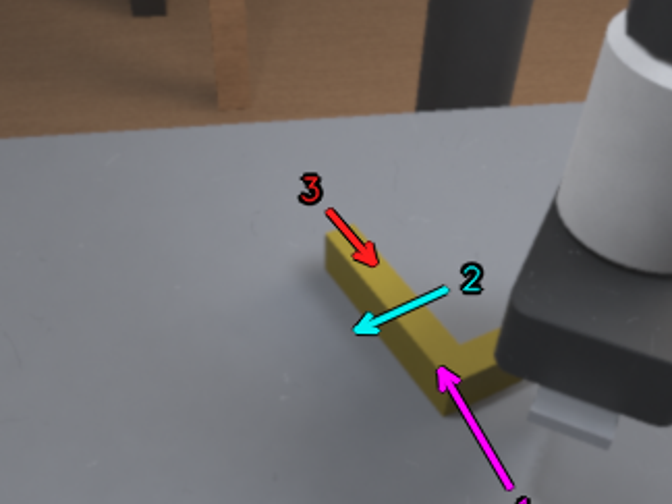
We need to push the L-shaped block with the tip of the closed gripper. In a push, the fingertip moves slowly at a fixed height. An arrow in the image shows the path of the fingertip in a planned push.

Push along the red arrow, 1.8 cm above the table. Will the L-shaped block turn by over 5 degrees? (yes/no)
no
